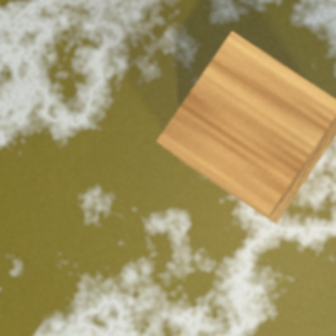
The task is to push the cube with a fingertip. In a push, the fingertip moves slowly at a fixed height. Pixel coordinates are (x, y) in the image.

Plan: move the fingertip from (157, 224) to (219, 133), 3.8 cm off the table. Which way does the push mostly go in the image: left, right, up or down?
up

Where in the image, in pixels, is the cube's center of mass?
(256, 136)

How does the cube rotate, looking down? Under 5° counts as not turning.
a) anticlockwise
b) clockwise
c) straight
b
